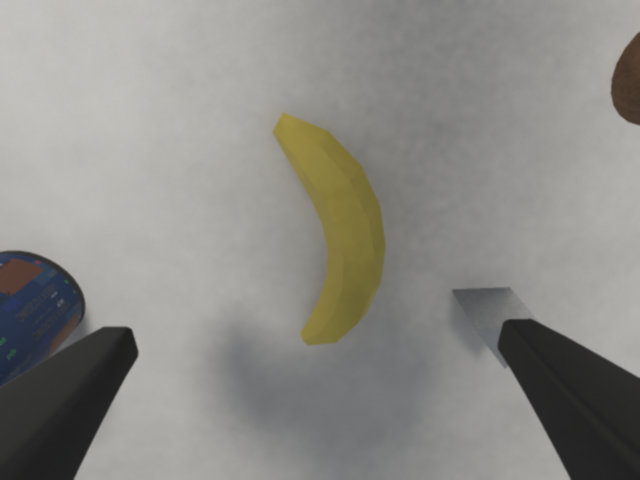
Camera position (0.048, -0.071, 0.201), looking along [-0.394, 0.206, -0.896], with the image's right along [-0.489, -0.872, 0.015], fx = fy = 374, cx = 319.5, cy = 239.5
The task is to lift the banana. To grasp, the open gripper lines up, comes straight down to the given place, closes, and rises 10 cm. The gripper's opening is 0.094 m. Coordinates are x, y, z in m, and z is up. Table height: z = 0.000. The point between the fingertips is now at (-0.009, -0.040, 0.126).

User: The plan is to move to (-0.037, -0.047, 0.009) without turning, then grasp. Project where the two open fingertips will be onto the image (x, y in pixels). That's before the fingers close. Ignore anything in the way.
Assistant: (268, 226) and (434, 223)

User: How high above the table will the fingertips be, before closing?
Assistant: 0.009 m

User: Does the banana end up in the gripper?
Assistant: Yes.
